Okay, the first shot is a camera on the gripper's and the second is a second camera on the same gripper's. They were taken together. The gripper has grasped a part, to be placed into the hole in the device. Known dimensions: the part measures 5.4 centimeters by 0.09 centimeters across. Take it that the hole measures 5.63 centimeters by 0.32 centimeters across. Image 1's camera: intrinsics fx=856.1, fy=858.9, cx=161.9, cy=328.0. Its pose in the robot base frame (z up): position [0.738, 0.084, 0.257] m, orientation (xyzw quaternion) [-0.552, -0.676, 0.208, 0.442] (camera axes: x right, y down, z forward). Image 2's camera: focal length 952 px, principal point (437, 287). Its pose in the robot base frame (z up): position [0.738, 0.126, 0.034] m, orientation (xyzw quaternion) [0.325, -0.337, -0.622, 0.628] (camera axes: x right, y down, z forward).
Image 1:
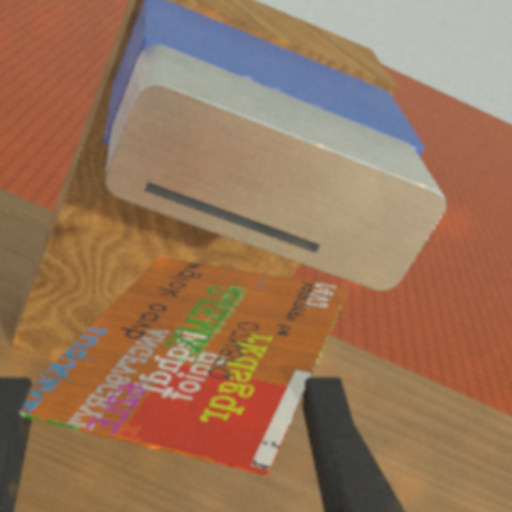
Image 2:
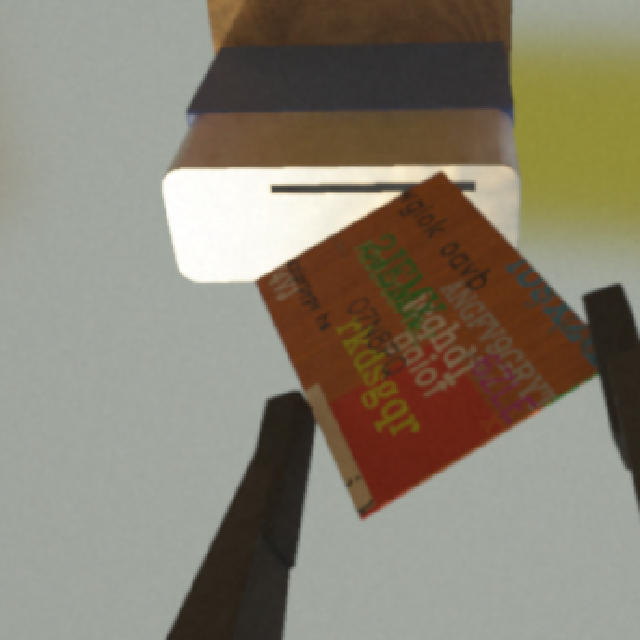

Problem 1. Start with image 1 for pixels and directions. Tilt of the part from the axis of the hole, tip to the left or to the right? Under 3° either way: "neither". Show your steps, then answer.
Tip at (250, 273)
50 mm back along its center line: (191, 356)
If it were straight, that would be at (269, 384)
The difference has a component of 71.5 px to the left
At about 4.39 px/mm, that's 71.5 / 4.39 = 16.3 mm
Its back end leans asin(16.3 / 50) = 19° that way, so its tip points to the right
So: right
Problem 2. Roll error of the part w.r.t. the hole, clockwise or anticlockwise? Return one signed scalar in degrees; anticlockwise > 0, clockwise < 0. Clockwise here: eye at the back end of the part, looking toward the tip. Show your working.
Across its tip, its midline runs from (163, 258) to (343, 288)
Matched to the hole, that would run from (170, 228) to (332, 318)
So it's rolled about 22° anticlockwise
So: 22
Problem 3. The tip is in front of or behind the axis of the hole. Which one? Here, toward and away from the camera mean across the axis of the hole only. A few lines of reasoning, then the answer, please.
Image 1: tip at (250, 273), hole at (234, 218)
Image 2: tip at (349, 225), hole at (373, 188)
Let g be the gap along the axis, d the offset away from image 1's camera, and s the offset to the right in image 1
s ≈ 2.2 mm
In image 1 it looks 15.5 mm out along the axis: 0.46 g + 0.89 d - 0.01 s = 15.5
In image 2 it looks 9.9 mm out along the axis: 0.48 g - 0.66 d + 0.58 s = 9.9
Solving: g = 24.5 mm, d = 4.8 mm
So: behind
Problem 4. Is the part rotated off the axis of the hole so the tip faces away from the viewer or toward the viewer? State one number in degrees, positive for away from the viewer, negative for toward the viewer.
11
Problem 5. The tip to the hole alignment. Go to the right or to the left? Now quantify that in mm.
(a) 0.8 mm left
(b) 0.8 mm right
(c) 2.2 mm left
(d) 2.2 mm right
c
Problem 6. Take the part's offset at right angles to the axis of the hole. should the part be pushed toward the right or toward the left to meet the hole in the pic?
toward the left
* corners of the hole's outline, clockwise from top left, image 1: (147, 181), (320, 244), (316, 253), (143, 191)
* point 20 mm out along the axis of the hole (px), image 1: (239, 251)
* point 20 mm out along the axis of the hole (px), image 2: (368, 225)
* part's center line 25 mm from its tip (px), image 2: (381, 273)
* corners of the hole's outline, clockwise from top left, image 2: (268, 184), (476, 181), (476, 191), (270, 194)
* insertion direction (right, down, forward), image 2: [0.00, -0.56, 0.83]
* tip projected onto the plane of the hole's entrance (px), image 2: (356, 178)
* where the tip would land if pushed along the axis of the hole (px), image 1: (243, 231)
